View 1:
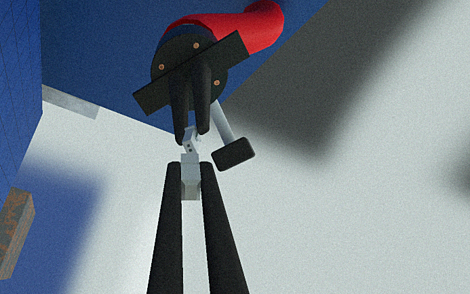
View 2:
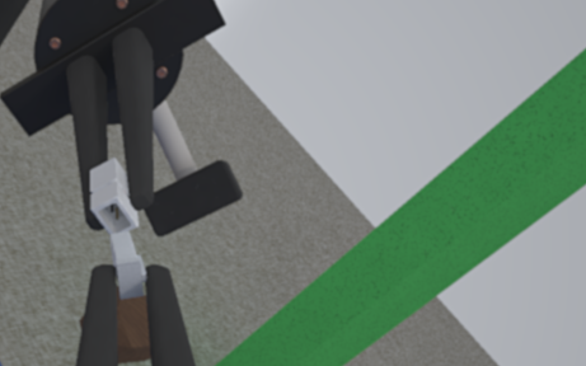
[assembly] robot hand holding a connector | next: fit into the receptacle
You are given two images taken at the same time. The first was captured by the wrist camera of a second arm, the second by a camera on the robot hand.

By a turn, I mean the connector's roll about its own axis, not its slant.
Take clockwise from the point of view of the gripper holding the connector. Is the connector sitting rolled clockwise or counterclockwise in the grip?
Counterclockwise
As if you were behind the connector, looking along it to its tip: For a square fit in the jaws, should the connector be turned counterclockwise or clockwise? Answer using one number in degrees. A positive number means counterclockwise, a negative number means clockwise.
-7
